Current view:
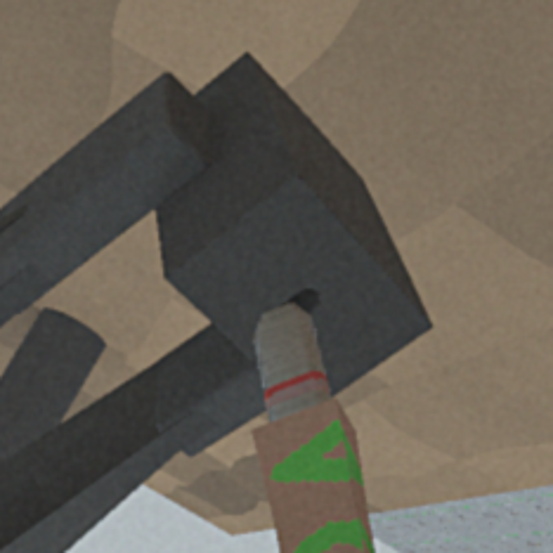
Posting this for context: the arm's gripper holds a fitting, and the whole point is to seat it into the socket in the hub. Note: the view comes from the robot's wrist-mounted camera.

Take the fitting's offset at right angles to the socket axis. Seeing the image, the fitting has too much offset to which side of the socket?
The left

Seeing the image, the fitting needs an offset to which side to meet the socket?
The right

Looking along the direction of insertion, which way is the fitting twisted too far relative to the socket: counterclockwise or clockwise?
clockwise

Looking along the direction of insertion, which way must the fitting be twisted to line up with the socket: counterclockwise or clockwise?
counterclockwise

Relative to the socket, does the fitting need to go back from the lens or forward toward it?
Back from the lens, 10.0 mm.

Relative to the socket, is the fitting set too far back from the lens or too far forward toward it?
Too far forward toward the lens, 10.0 mm.

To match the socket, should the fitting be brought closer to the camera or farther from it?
Farther

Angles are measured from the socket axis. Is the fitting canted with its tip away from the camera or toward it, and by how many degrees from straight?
Tip toward the camera, 12°

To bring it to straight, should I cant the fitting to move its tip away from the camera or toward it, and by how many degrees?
Tip away from the camera, 12°

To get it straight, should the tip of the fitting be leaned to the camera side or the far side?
Lean it 12° to the far side.
